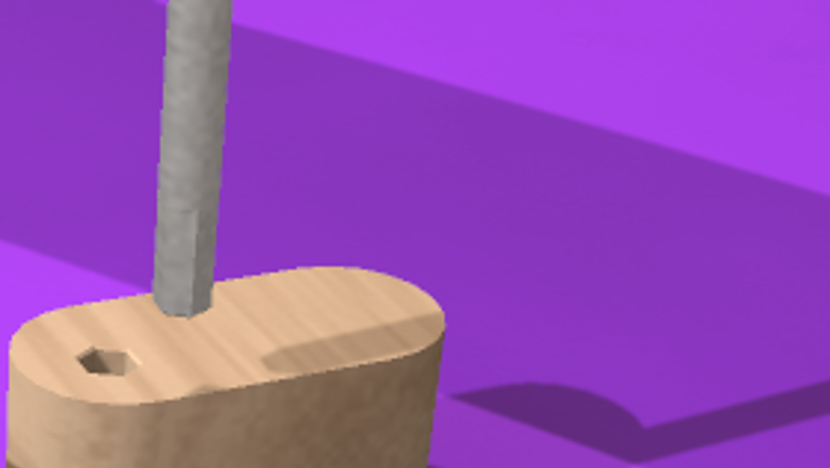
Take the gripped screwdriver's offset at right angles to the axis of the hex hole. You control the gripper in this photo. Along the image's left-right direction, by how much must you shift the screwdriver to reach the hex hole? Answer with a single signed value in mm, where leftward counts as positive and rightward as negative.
+6.1 mm
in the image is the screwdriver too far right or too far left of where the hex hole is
too far right
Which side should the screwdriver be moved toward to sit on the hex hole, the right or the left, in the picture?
left
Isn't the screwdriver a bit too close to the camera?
Yes
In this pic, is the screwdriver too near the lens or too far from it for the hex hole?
Too near
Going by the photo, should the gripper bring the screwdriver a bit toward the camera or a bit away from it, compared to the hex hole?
A bit away from the camera, 4.2 mm.
